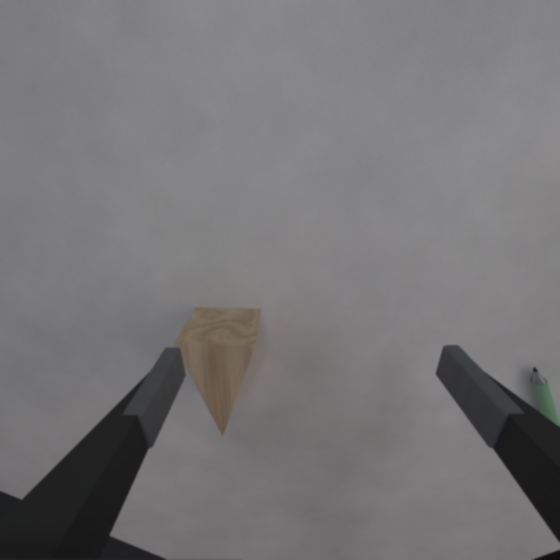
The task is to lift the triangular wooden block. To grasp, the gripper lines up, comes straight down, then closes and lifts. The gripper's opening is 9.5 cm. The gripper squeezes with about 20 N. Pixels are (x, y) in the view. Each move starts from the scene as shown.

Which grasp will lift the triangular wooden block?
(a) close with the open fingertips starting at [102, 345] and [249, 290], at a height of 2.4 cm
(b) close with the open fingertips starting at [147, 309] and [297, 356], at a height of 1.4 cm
(b)
